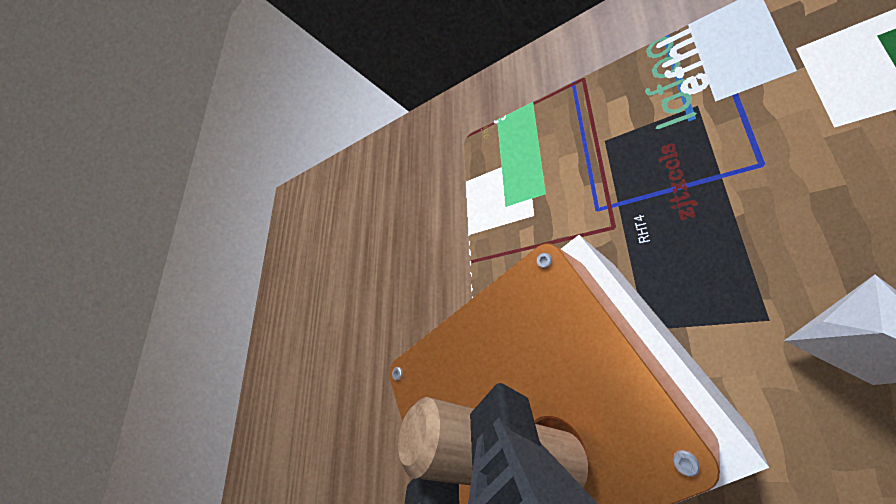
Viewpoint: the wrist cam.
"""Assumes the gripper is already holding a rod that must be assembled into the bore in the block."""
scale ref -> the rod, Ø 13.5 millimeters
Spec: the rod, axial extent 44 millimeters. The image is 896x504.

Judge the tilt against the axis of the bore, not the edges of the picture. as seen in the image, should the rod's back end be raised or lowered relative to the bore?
it should be lowered.

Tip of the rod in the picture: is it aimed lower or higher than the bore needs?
lower

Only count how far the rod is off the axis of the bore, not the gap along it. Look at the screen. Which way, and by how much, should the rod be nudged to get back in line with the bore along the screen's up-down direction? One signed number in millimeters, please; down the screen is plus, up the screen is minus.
-1.2 mm

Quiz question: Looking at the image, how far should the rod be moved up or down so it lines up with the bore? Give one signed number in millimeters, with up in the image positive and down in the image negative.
+1.2 mm

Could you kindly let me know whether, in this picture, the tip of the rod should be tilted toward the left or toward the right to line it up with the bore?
The tip should be tilted toward the left.

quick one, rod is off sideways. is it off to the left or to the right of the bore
to the right
